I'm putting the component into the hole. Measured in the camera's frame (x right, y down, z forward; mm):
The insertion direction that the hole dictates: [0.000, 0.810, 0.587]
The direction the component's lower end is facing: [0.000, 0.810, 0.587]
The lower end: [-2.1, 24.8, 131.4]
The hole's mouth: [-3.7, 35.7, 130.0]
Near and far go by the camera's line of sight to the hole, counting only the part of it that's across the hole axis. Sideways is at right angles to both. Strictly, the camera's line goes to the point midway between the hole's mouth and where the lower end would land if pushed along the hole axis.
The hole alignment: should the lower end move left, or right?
left

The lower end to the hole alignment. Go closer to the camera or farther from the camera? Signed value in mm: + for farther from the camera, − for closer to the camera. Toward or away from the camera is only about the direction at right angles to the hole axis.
-7.5

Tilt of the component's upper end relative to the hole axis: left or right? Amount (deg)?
0 deg
